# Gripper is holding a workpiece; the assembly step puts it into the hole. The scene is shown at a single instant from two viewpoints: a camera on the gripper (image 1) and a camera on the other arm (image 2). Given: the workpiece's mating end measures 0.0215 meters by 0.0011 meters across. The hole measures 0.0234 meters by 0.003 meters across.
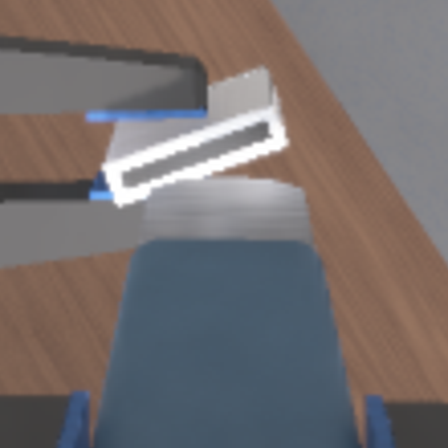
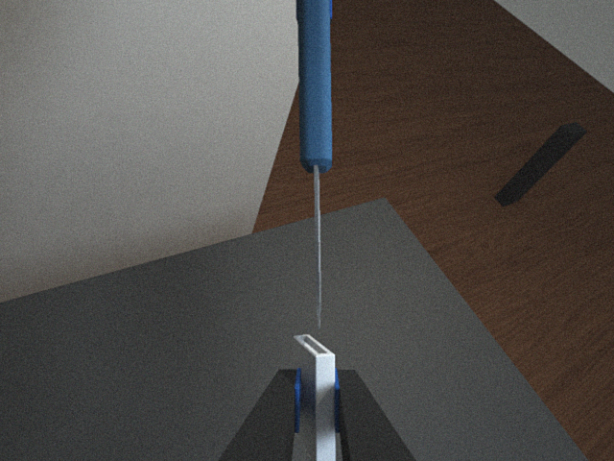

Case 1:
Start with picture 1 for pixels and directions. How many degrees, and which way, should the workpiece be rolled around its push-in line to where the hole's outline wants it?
20° counterclockwise.

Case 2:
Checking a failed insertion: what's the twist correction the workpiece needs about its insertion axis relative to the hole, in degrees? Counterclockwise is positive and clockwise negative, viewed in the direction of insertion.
20°
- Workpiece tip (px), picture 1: (225, 179)
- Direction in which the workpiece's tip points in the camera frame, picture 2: [0.02, 1.00, -0.01]
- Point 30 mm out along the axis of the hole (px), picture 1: (192, 204)

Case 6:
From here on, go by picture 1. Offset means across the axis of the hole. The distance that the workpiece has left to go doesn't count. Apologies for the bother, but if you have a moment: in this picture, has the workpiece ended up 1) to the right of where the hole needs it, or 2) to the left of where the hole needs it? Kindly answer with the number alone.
1

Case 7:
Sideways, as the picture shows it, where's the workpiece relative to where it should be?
Too far right
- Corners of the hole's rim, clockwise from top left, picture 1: (117, 172), (266, 119), (273, 138), (124, 191)

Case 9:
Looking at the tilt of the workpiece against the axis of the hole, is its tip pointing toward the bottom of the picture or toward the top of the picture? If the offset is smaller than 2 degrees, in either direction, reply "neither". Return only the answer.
neither
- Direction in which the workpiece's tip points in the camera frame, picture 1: [0.05, 0.01, 1.00]
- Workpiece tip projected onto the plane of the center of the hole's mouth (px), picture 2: (319, 340)

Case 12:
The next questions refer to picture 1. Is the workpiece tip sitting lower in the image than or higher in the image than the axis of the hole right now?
Lower

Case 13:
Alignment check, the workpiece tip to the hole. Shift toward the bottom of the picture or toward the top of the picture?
Up
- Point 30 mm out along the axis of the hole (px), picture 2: (311, 255)
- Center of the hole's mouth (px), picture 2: (312, 343)
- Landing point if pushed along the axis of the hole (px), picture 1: (225, 171)
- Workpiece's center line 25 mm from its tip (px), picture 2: (318, 253)
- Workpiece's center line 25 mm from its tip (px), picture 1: (226, 221)
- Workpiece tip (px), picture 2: (319, 324)
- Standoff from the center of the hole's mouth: 5.5 mm
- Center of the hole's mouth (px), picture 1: (195, 155)
